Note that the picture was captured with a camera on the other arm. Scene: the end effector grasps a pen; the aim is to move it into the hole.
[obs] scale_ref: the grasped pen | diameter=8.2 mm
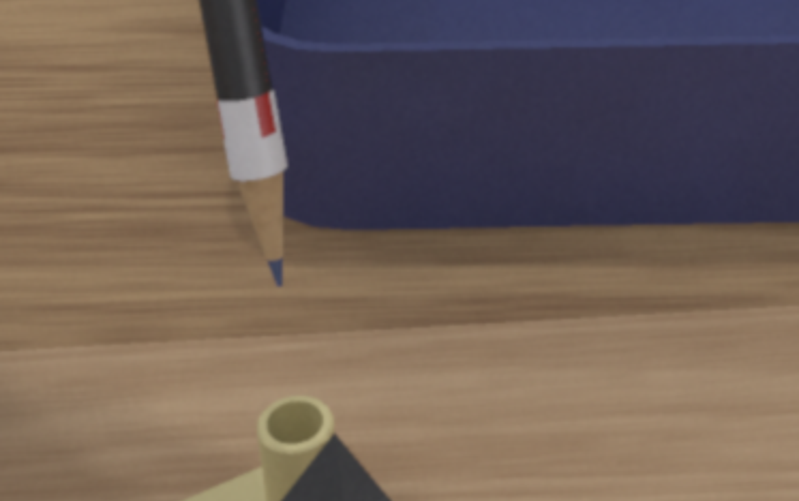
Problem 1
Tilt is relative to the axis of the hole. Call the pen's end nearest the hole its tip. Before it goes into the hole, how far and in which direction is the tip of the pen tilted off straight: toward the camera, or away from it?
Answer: 22.7° toward the camera
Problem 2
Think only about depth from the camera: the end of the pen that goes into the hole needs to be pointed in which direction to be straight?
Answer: Away from the camera
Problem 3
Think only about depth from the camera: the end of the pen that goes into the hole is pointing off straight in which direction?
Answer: Toward the camera
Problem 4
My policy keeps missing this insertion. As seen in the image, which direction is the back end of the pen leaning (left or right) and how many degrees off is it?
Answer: Left, 3.6 degrees
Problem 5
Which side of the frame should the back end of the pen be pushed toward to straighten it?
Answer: Right
